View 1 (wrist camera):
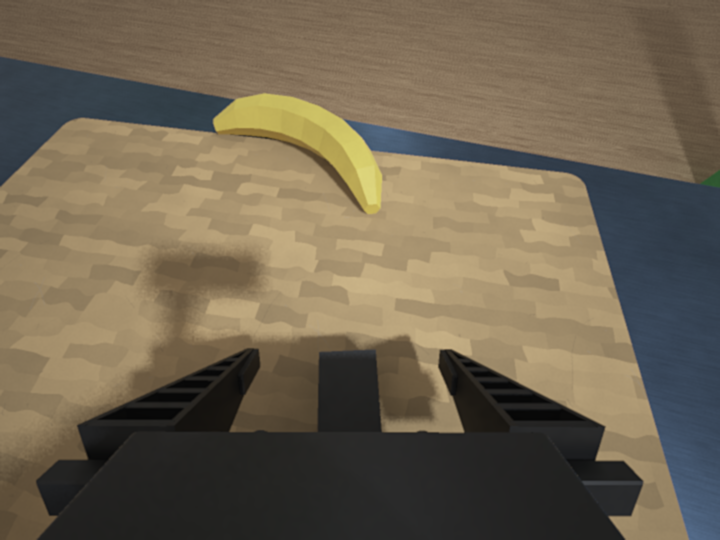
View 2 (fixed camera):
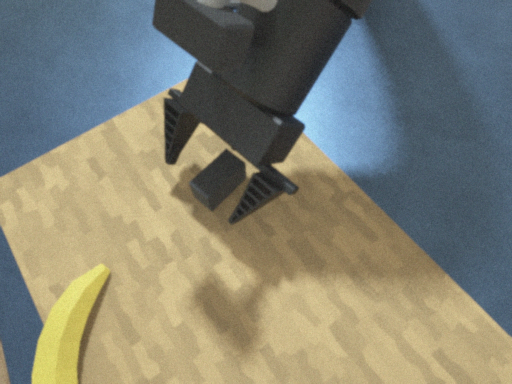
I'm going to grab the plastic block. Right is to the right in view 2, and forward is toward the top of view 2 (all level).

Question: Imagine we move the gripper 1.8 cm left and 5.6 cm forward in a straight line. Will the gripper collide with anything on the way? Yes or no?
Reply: Yes
